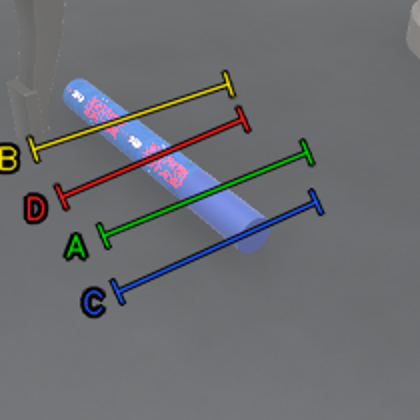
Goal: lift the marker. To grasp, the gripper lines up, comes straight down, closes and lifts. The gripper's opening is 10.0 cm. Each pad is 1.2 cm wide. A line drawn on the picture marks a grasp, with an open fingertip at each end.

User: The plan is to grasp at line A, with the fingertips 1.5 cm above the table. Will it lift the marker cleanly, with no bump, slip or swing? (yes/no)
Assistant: no
